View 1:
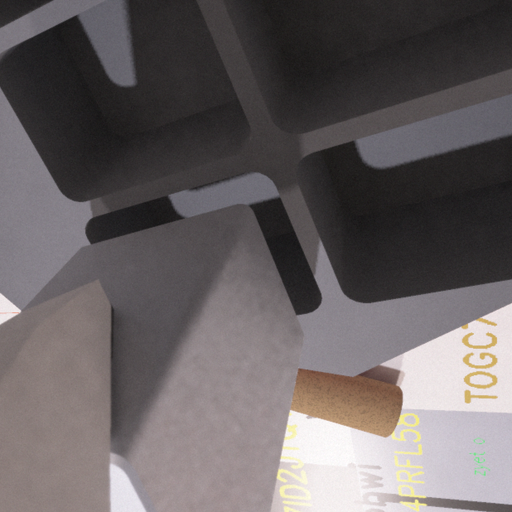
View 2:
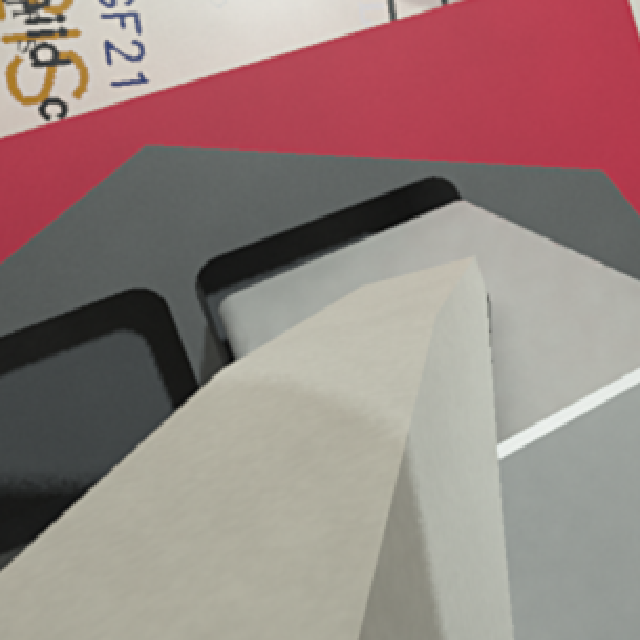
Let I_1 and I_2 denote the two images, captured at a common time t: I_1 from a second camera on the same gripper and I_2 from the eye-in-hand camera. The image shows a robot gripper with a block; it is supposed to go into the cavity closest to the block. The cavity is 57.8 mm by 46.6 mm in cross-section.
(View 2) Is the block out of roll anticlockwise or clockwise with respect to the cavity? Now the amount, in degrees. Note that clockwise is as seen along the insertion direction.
1 degree anticlockwise

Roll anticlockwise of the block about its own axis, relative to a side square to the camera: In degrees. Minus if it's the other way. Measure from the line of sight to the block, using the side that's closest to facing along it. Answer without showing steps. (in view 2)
-20

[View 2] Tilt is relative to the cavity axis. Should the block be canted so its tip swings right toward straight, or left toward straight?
Right

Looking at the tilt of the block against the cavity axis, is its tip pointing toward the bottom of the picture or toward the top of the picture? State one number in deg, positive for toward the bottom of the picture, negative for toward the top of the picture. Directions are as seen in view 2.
-7

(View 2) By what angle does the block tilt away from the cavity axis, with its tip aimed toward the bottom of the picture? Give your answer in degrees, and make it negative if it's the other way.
-7

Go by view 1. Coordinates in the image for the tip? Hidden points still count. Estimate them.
(186, 292)

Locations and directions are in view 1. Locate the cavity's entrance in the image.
(198, 264)

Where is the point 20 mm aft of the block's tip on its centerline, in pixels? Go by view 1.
(161, 336)

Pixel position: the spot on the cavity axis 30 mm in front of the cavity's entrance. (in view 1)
(174, 337)

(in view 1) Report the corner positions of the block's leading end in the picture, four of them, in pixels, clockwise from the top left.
(79, 249), (247, 203), (303, 339), (136, 364)

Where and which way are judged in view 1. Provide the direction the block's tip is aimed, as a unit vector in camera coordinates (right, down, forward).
[0.37, -0.38, 0.85]

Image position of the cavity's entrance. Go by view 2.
(362, 318)

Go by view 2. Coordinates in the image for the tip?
(380, 337)

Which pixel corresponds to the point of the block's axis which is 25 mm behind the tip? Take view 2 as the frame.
(423, 387)

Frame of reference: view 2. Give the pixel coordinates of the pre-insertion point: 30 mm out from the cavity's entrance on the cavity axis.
(398, 351)

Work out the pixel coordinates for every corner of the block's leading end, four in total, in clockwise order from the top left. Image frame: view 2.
(220, 302), (465, 200), (515, 367), (290, 482)

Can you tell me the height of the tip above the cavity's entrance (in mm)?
14.0

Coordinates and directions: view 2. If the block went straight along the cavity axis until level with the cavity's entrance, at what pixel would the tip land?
(365, 323)

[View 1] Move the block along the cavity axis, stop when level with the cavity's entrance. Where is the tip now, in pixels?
(196, 261)

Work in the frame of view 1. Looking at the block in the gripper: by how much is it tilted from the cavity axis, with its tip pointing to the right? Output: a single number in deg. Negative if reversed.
6

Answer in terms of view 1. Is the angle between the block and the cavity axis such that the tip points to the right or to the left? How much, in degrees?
6 degrees right

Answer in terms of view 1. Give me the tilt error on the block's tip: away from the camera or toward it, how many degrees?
Away from the camera, 5°

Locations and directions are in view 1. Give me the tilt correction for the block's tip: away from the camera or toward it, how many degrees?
Toward the camera, 5°
